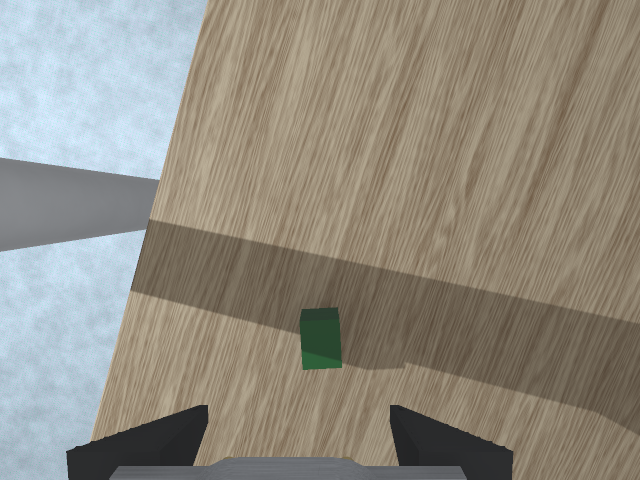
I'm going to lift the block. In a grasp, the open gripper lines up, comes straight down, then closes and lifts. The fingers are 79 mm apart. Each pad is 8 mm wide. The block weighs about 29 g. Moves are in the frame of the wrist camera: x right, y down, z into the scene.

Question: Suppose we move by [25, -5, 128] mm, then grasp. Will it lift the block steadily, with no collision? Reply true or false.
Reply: true

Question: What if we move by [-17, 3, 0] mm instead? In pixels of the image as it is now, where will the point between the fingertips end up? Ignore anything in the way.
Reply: [260, 420]

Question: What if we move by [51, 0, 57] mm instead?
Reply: [390, 366]
